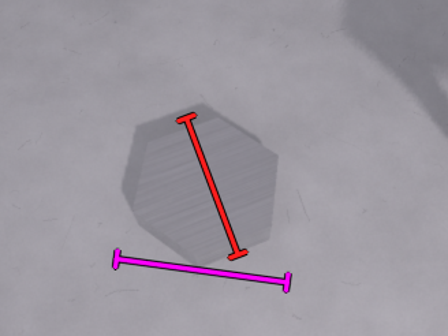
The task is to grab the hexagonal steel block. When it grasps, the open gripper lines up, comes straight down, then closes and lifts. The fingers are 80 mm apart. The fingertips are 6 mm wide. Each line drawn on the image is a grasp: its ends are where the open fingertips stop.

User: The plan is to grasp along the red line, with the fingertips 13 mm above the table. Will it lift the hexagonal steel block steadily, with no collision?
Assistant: Yes.
